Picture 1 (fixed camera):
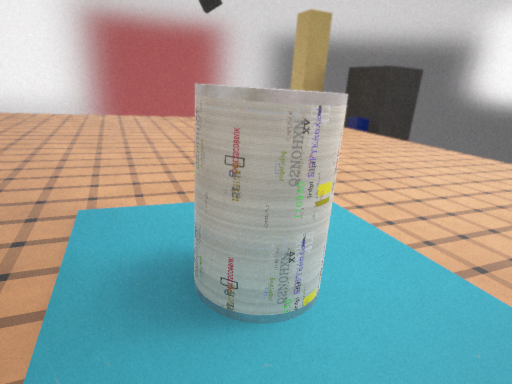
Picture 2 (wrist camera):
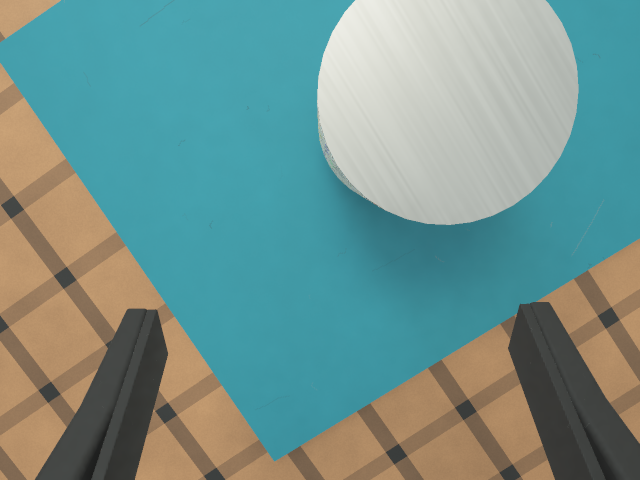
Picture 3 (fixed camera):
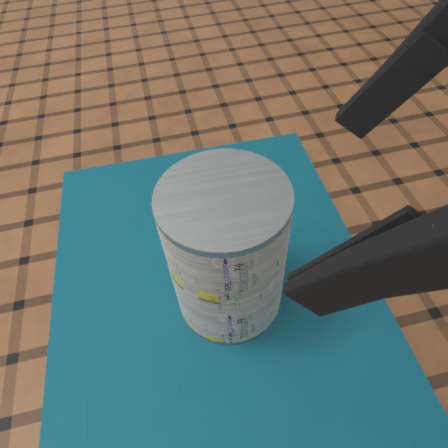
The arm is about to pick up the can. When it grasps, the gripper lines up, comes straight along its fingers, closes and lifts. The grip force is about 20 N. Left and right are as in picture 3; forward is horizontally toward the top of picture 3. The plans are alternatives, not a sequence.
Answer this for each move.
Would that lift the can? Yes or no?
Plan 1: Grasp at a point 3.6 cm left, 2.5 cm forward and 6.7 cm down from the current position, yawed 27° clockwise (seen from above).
No
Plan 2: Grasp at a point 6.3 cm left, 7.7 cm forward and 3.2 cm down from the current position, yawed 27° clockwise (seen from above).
No
